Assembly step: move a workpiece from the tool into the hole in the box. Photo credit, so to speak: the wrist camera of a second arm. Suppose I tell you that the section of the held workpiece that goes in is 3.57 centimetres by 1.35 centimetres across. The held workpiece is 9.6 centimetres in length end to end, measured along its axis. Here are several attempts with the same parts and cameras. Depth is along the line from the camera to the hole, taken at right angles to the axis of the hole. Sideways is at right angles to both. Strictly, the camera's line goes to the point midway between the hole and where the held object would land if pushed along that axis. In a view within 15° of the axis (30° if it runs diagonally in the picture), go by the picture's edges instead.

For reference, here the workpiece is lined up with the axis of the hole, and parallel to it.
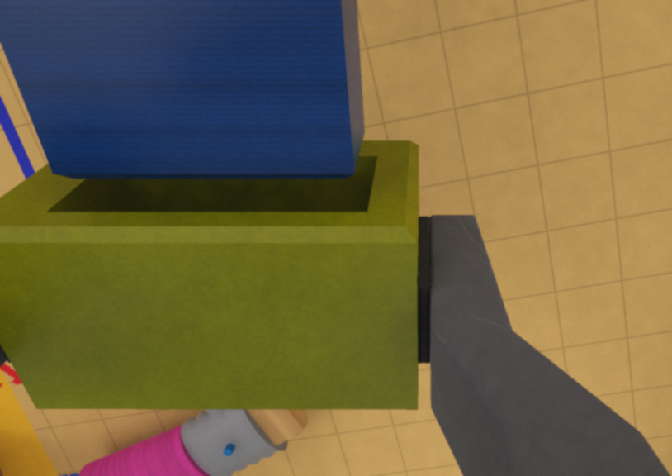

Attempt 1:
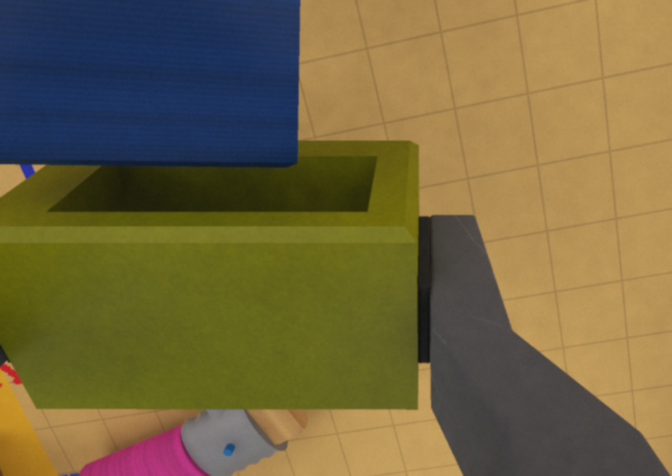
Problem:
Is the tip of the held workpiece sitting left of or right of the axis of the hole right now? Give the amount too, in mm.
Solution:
8 mm left
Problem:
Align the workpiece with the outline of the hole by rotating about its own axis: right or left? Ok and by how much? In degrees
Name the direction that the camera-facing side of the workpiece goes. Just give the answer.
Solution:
15° left
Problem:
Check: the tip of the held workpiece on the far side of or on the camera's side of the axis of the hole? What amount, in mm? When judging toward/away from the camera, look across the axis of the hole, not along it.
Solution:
4 mm to the far side

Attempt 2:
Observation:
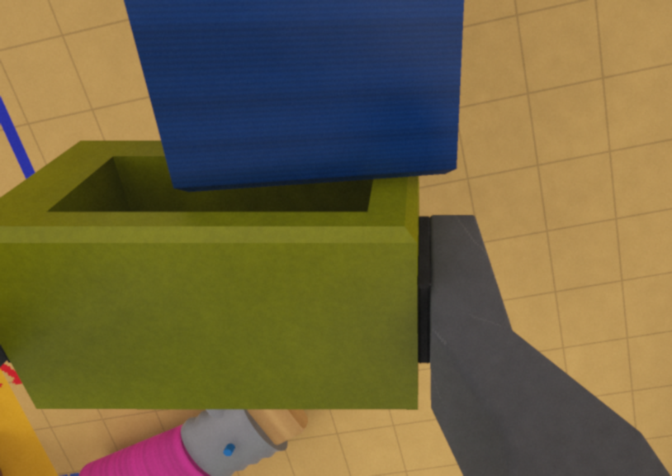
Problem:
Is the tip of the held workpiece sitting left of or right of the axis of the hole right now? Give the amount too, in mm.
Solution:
12 mm right
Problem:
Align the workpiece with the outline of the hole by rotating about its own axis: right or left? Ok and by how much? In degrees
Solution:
10° left
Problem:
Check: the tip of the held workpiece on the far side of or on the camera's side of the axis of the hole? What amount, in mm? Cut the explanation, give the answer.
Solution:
1 mm to the far side
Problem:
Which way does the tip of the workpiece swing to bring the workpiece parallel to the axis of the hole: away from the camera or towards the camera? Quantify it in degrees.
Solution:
0°

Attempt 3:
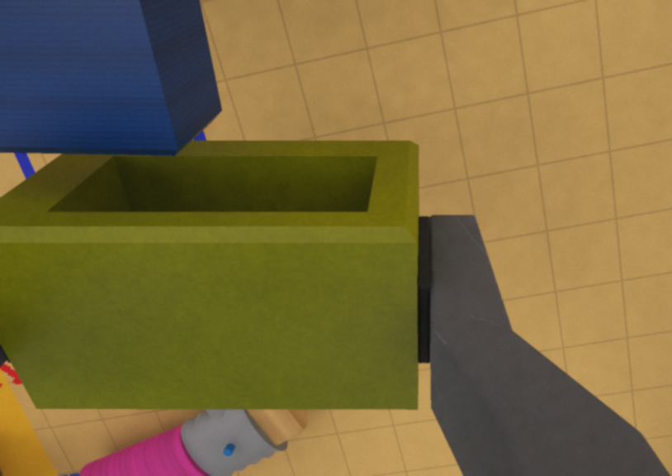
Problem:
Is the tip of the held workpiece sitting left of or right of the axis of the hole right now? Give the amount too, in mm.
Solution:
17 mm left
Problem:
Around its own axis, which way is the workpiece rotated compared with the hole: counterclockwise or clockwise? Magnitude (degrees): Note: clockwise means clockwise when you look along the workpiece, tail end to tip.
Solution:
3° clockwise

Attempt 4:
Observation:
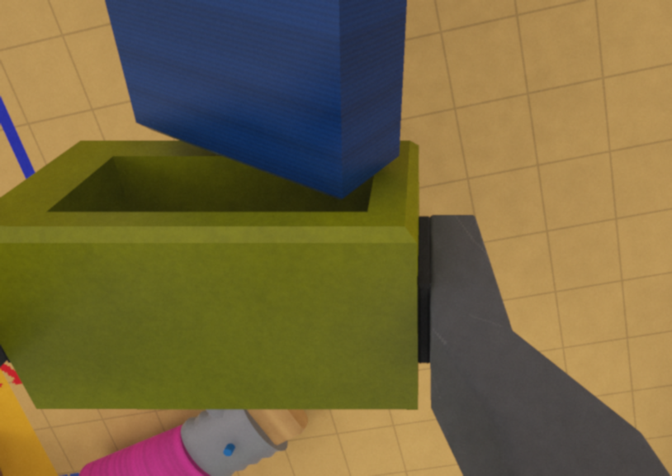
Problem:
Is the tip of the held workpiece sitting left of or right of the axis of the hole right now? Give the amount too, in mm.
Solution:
6 mm right
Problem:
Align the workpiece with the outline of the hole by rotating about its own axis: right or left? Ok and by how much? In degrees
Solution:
28° right
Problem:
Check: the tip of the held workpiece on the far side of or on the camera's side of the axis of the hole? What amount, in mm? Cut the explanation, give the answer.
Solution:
5 mm to the far side
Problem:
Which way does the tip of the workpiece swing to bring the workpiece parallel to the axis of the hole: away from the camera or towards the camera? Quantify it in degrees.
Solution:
5° towards

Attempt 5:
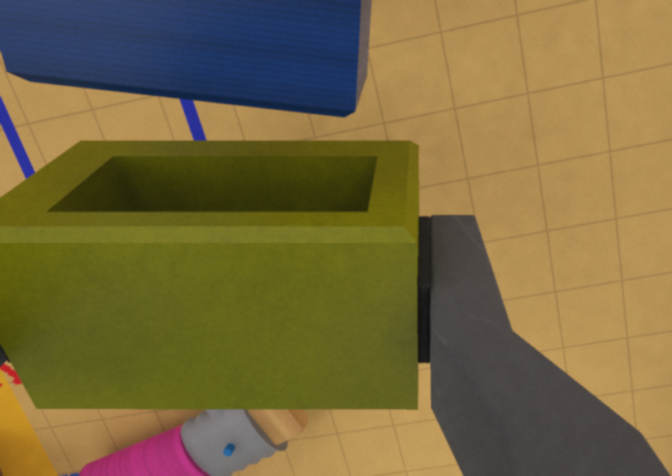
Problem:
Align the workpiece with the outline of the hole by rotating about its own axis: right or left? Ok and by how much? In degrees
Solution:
0°
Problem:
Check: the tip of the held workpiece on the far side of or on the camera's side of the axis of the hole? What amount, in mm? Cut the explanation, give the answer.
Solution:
3 mm to the camera's side
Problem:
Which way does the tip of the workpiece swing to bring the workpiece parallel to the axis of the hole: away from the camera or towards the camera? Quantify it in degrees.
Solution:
3° towards
